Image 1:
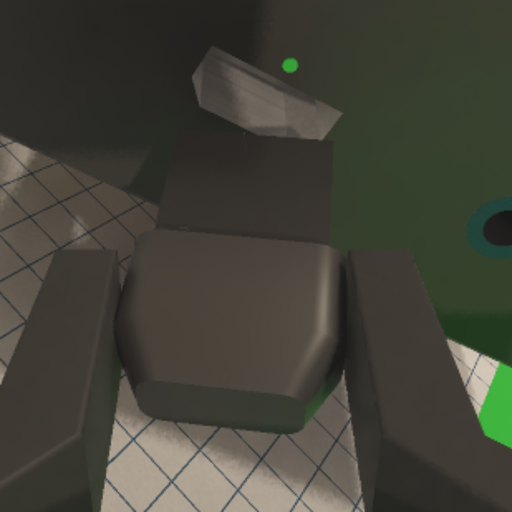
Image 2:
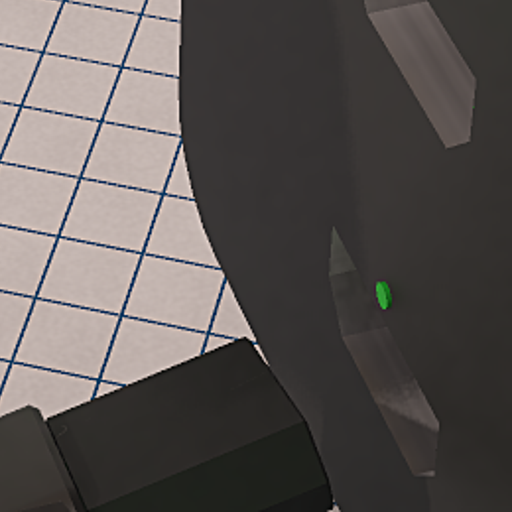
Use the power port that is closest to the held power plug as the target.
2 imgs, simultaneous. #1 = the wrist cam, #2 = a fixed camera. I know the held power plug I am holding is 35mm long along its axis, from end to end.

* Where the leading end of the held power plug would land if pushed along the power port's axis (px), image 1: (254,126)
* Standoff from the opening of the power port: 7.1 mm
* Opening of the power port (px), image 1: (261,104)
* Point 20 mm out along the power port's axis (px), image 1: (264,194)
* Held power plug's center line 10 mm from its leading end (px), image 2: (172,476)
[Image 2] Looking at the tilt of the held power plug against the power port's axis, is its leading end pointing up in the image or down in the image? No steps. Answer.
Up
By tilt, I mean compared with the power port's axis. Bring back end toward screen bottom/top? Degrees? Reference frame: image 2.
Toward screen top, 9°
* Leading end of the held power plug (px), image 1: (255,155)
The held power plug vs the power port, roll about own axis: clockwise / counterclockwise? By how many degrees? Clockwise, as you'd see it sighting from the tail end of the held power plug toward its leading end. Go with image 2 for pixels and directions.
Counterclockwise, 30°
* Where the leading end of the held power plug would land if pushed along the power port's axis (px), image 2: (382,404)
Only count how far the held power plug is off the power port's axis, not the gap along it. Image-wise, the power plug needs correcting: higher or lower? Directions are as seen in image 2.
Higher
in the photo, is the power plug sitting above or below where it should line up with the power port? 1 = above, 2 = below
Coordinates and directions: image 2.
2
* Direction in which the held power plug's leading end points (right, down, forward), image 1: [0.12, -0.65, 0.75]
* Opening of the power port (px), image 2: (380,363)
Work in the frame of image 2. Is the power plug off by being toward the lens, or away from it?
Away from the lens, 2.0 mm.
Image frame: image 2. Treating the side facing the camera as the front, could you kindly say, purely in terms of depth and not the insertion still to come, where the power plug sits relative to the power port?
Behind it
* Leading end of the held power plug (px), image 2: (294,425)
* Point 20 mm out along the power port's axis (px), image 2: (128,422)
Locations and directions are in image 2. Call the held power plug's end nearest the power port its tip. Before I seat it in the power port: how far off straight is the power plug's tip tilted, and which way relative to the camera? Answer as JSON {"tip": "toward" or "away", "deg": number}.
{"tip": "toward", "deg": 11}
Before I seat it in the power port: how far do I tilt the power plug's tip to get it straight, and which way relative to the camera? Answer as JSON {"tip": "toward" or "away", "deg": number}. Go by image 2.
{"tip": "away", "deg": 11}
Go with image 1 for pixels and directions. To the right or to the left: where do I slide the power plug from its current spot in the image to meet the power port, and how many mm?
To the right, 1.0 mm
